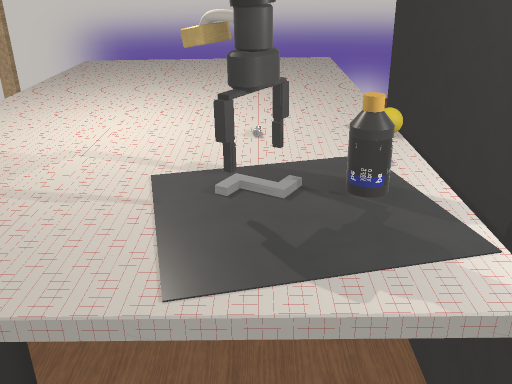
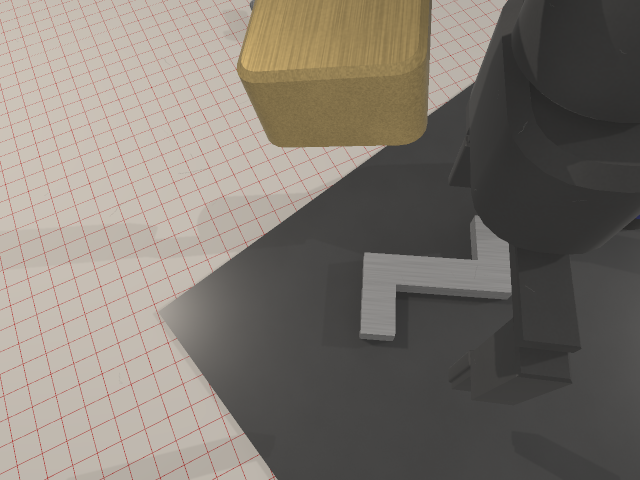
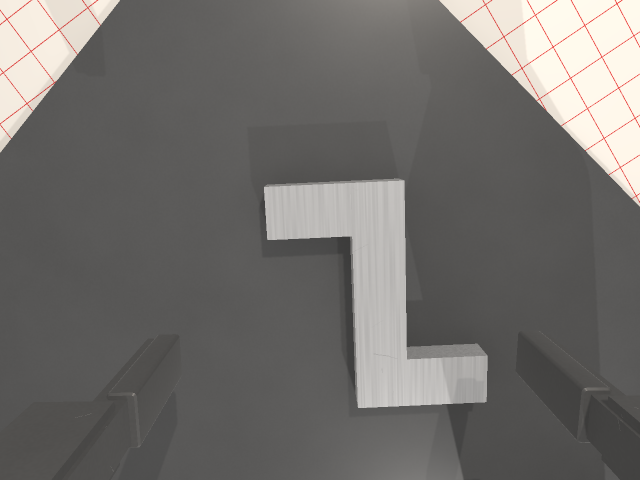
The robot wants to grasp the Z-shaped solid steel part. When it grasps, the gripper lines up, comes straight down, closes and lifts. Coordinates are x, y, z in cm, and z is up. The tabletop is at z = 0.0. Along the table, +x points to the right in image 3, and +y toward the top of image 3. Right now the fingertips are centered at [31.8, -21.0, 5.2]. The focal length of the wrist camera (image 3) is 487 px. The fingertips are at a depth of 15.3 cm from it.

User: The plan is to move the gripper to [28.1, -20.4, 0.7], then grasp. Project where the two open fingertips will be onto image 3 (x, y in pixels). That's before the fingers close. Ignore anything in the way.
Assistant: [116, 293] and [378, 291]

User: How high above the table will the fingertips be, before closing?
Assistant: 0.7 cm

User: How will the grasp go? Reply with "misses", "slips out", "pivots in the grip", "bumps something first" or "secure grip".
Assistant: bumps something first

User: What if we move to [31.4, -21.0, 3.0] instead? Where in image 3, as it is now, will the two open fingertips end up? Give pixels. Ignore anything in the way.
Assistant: [184, 330] and [478, 327]
